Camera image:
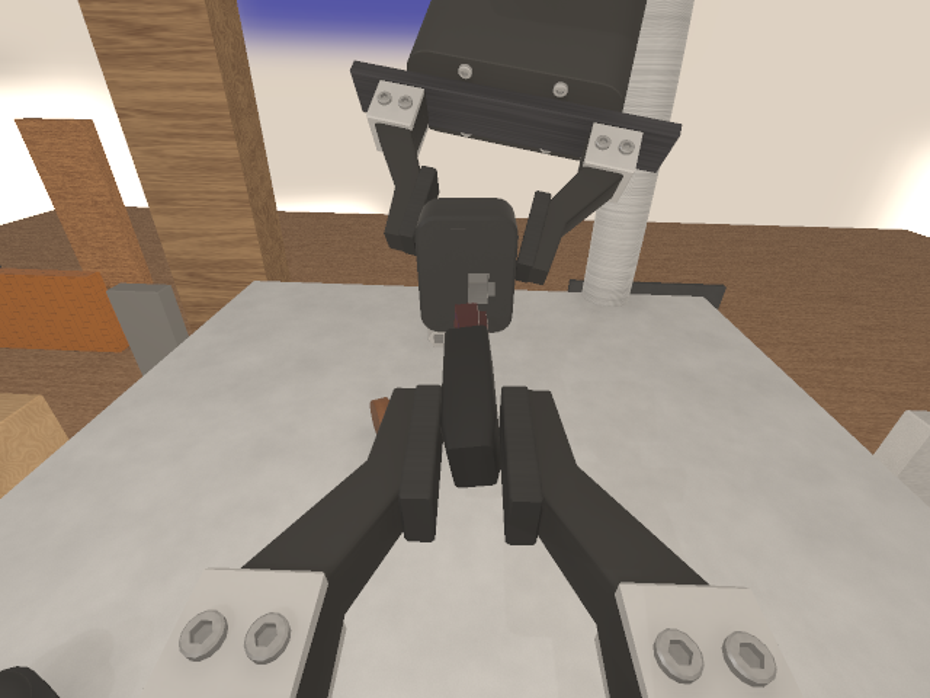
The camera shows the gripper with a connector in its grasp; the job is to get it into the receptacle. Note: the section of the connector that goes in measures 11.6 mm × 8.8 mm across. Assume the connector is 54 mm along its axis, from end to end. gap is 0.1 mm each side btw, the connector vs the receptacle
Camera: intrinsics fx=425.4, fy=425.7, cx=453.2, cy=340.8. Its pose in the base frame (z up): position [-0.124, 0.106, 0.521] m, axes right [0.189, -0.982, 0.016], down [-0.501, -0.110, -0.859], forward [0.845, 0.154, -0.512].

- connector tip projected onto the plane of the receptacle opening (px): (469, 288)
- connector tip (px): (468, 319)
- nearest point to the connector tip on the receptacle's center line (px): (478, 320)
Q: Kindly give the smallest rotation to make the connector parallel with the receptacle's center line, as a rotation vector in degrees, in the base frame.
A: [0, -1, -2]
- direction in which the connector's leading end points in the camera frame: [0.01, -0.58, 0.81]
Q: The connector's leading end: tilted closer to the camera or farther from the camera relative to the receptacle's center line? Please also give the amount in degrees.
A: 1° farther
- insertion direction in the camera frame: [0.04, -0.60, 0.80]
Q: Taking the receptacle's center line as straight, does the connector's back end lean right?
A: yes
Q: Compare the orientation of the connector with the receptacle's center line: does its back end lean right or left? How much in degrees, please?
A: 2° right
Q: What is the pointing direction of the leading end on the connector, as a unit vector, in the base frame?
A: [0.98, 0.18, 0.09]
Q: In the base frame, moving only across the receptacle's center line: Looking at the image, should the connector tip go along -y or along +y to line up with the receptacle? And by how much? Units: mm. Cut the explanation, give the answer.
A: 2.8 mm -y
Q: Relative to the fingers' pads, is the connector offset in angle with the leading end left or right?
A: left
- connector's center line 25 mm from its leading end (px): (470, 373)
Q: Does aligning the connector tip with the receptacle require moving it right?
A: yes
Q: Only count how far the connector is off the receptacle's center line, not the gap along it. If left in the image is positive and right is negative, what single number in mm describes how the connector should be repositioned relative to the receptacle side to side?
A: -2.9 mm
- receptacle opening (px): (478, 289)
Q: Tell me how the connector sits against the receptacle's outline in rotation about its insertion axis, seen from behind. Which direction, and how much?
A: Counterclockwise, 8 degrees
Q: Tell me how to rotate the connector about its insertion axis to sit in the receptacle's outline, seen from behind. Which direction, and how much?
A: Clockwise, 8 degrees
